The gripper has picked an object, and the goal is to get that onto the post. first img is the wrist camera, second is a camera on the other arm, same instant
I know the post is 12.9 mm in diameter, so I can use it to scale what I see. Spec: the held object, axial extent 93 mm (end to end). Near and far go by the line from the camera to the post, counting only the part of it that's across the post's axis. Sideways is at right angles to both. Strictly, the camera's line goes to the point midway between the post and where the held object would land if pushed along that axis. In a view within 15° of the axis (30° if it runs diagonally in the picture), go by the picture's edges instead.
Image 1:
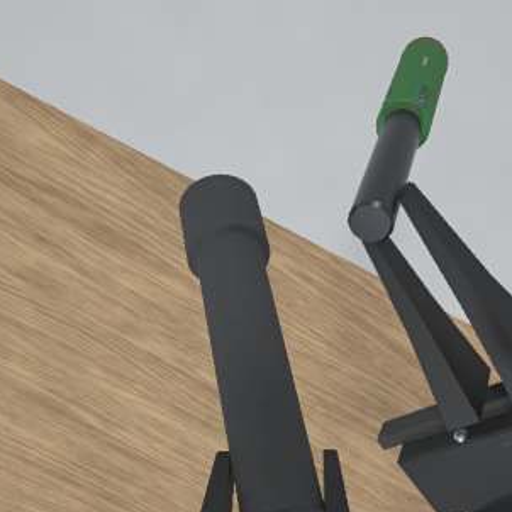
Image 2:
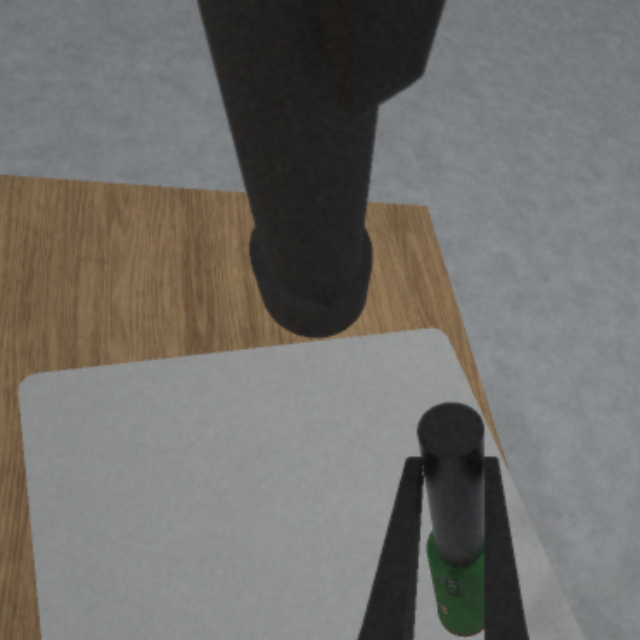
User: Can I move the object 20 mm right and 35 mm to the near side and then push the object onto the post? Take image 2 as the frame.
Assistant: Not yet. Tilt the object's rear end 7.0 deg left and 27.2 deg to the far side, pivoting on its leading end. Then make that move, and slide it straight on.
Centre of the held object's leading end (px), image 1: (218, 207)
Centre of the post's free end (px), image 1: (370, 224)
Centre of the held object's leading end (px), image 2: (314, 288)
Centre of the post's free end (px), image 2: (450, 426)
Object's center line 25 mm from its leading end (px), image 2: (311, 237)
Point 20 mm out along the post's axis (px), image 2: (445, 361)
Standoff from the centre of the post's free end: 8 mm
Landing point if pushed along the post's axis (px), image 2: (322, 313)
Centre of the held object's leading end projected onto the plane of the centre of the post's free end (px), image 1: (227, 192)
